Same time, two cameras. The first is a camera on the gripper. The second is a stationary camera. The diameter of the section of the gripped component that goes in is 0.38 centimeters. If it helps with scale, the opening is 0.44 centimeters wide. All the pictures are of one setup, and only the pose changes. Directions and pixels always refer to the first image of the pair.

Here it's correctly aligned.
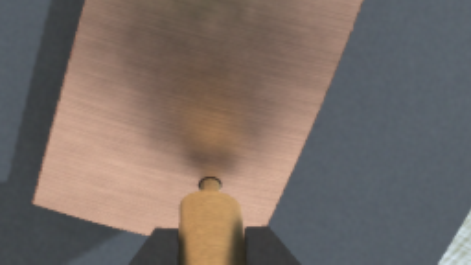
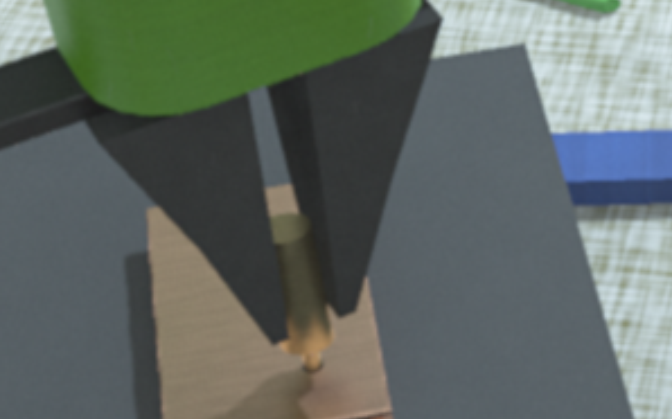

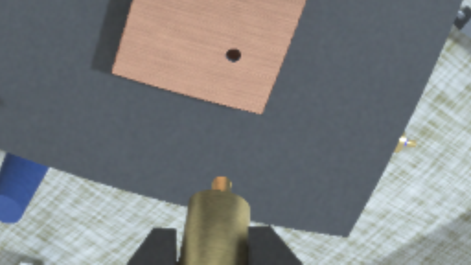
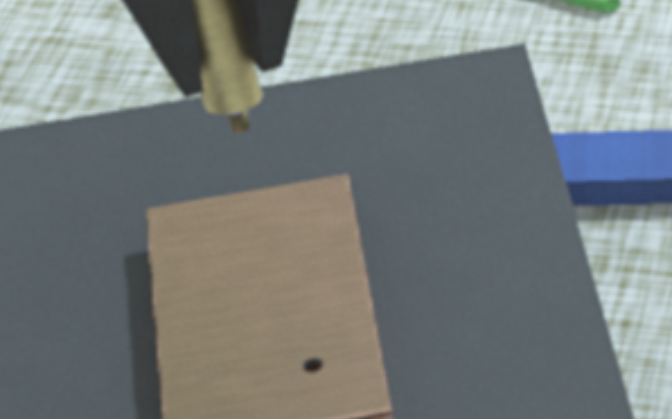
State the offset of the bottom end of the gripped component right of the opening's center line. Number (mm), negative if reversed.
-2.9
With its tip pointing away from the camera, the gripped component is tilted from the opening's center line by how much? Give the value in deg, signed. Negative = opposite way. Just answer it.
-1
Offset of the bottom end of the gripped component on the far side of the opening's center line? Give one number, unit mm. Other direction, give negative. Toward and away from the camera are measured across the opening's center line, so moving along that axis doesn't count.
-4.1

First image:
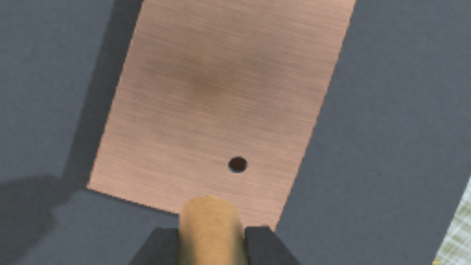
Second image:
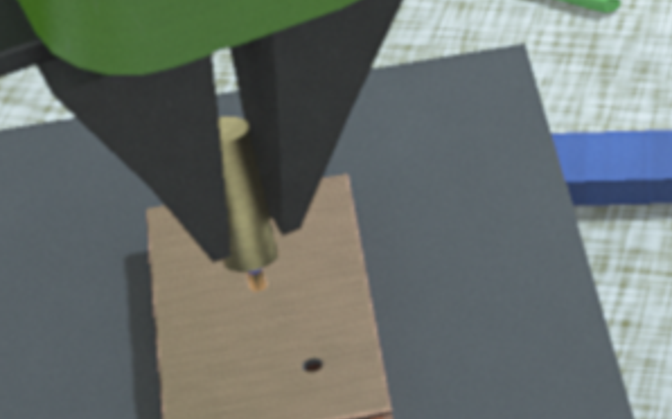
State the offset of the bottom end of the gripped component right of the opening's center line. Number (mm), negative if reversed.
-6.8
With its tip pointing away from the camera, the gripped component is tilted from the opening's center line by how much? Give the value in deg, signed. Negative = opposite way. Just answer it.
5
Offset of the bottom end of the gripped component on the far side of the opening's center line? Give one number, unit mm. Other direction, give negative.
-3.5

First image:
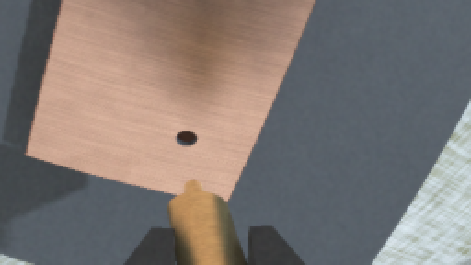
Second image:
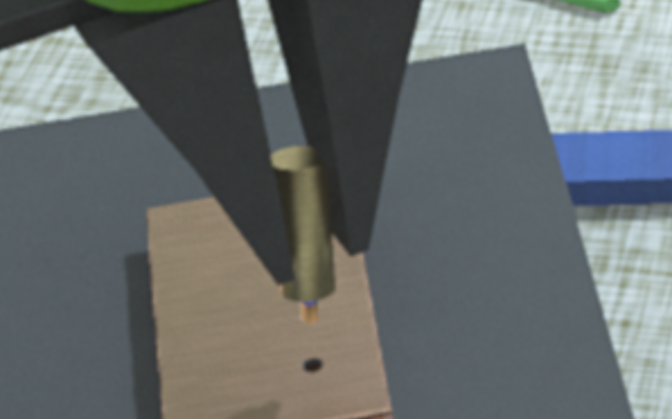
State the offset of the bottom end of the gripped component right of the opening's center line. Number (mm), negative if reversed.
1.4
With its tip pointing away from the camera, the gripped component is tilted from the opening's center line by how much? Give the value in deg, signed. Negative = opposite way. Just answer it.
6
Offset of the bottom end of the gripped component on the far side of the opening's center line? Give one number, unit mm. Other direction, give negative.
1.2

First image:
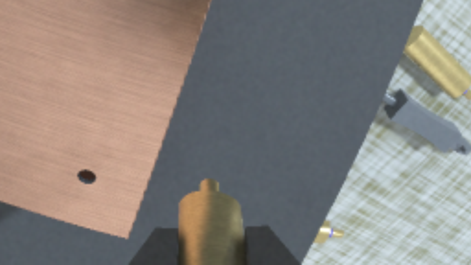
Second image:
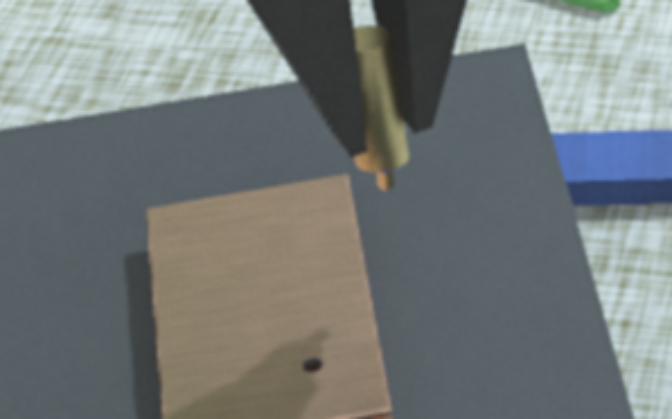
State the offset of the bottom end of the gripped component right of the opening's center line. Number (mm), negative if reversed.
26.9
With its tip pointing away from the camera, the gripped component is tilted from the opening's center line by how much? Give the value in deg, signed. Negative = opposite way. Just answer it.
0
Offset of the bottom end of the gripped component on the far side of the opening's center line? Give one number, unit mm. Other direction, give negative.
-22.1
